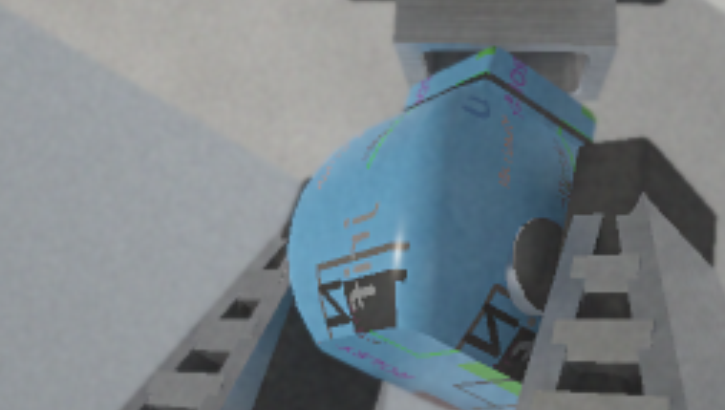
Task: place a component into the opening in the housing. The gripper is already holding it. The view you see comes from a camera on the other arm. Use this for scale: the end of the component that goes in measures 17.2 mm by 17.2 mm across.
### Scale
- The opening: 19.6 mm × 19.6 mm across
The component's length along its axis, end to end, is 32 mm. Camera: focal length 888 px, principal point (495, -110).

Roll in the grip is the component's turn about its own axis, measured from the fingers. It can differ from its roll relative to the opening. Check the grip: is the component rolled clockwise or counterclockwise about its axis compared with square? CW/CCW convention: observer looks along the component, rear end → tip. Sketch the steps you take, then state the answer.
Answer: Across its tip, its midline runs from (452, 65) to (550, 131)
Square in the fingers, that would run from (465, 61) to (537, 134)
So it's rolled about 15° counterclockwise
Answer: Counterclockwise
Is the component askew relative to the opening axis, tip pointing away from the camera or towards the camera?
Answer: Away
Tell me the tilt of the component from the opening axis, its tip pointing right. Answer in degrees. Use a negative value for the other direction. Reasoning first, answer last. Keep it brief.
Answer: Tip at (503, 99)
30 mm back along its center line: (437, 357)
If it were straight, that would be at (499, 377)
The difference has a component of 59.6 px left
At about 9.64 px/mm, that's 59.6 / 9.64 = 6.2 mm
Its rear end leans asin(6.2 / 30) = 12° that way, so its tip points right
Answer: 12
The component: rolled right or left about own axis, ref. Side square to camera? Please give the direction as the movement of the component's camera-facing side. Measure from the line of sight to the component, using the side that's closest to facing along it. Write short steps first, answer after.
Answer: Across its tip, its midline runs from (452, 65) to (550, 131)
Square to the camera, that would run from (439, 82) to (567, 116)
So it's rolled about 34° right
Answer: Right
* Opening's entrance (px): (505, 75)
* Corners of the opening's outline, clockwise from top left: (421, 51), (589, 53), (576, 96), (432, 94)
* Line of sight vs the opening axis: 74°
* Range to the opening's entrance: 11.5 cm
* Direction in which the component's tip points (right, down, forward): [0.22, -0.70, 0.68]
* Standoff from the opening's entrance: 3.5 mm
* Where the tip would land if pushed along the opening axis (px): (503, 71)
